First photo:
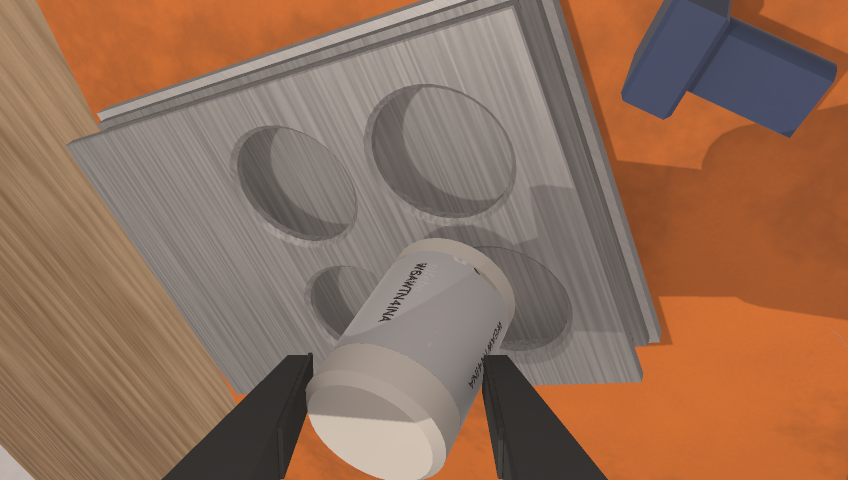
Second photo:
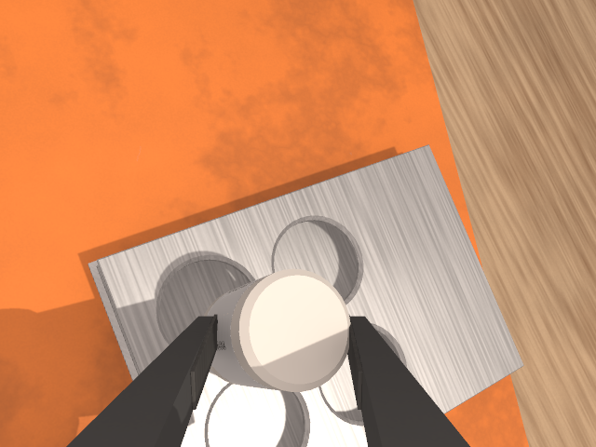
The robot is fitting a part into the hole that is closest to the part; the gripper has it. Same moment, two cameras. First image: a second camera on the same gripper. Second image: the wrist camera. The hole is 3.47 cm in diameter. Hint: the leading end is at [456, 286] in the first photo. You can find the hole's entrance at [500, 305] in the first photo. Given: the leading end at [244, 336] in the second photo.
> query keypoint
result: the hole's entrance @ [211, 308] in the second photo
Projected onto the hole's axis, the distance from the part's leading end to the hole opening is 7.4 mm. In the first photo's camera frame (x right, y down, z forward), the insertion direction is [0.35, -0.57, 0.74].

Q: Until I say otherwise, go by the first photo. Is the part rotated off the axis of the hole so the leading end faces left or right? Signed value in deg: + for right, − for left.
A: 3

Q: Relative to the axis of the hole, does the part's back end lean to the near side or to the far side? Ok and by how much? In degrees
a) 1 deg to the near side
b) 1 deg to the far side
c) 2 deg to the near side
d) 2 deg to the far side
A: d

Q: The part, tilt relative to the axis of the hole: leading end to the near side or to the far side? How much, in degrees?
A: 2 deg to the near side

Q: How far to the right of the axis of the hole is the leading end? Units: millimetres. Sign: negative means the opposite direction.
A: -12

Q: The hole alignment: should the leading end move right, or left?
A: Right

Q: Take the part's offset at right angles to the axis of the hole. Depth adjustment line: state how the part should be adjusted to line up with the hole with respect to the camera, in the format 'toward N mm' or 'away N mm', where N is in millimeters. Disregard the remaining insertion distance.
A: away 7 mm

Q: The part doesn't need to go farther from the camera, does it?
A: Yes, it does.
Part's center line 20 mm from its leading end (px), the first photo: [424, 340]
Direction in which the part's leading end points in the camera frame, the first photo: [0.39, -0.57, 0.72]
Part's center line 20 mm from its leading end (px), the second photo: [264, 333]
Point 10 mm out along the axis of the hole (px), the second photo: [217, 306]
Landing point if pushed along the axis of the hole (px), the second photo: [239, 336]
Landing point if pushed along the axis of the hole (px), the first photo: [465, 268]
